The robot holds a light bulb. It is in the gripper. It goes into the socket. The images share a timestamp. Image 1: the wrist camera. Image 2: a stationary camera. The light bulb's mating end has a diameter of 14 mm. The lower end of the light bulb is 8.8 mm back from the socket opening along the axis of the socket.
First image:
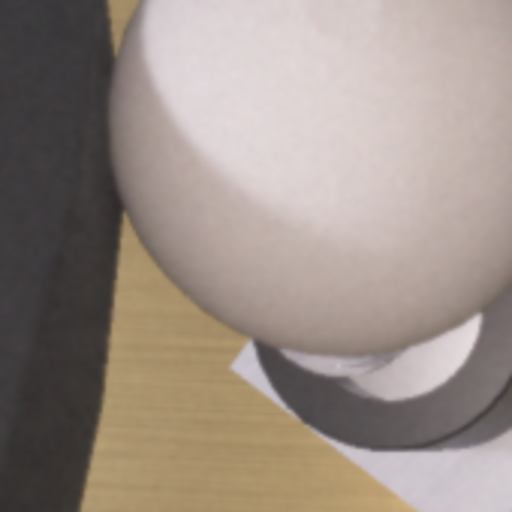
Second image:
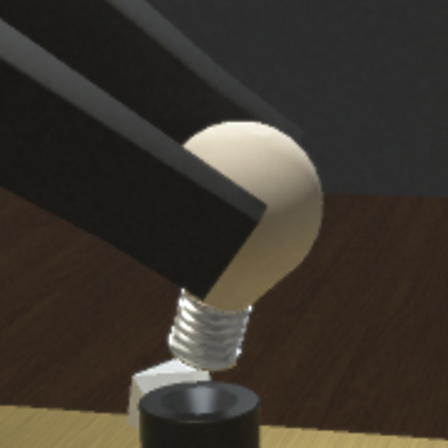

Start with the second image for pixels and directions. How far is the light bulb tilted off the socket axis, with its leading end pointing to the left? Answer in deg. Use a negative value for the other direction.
13.7

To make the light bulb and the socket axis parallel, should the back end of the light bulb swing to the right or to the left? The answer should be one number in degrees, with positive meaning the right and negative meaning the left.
-13.7

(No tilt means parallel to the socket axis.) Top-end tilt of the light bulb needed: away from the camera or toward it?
The top end needs tilting 12.9° away from the camera.

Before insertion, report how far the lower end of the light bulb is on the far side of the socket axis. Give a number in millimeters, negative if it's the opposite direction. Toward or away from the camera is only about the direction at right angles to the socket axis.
2.2

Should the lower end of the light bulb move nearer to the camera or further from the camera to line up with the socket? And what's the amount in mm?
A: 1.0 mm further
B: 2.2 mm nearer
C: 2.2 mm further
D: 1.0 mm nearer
B
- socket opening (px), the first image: (388, 306)
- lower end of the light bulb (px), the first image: (343, 295)
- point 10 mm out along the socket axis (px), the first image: (370, 297)
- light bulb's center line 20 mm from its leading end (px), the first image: (343, 193)
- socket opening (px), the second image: (199, 400)
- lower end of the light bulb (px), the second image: (202, 353)
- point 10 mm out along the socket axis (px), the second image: (198, 351)
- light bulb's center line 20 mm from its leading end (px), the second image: (225, 262)
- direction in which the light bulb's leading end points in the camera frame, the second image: [-0.22, 0.78, 0.59]
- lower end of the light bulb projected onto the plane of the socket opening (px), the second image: (203, 396)
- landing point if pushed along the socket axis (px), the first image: (360, 303)
